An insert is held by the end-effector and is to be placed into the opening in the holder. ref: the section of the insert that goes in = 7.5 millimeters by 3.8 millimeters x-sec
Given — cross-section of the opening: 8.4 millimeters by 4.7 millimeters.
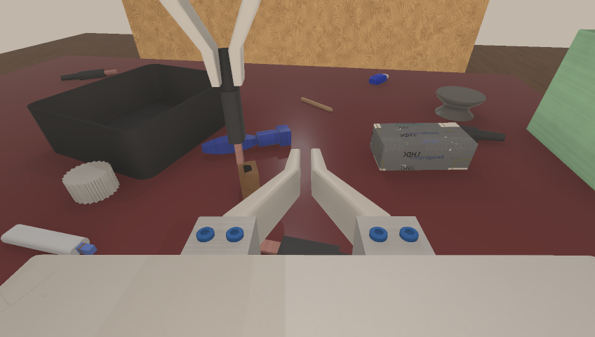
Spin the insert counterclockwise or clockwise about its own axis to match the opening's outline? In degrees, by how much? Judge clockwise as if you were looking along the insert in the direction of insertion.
Hard to tell from this view: somewhere between 6° counterclockwise and 41° counterclockwise. I'd look again from closer, or from another side.

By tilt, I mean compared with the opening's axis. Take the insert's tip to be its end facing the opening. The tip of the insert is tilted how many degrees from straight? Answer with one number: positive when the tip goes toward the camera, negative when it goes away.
+8°

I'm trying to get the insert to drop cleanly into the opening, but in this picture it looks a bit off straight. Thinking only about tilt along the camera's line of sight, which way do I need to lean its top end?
Toward the camera
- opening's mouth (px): (247, 168)
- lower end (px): (240, 162)
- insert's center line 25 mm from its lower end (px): (235, 124)
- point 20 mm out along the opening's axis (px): (244, 141)
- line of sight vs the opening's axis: 55°
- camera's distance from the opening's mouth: 18.6 cm
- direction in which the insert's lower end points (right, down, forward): [0.04, 0.88, 0.47]
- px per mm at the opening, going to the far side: 0.9
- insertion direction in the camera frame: [0.00, 0.81, 0.59]
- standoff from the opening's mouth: 6 mm
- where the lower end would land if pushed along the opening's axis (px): (241, 169)
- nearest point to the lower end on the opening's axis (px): (246, 161)
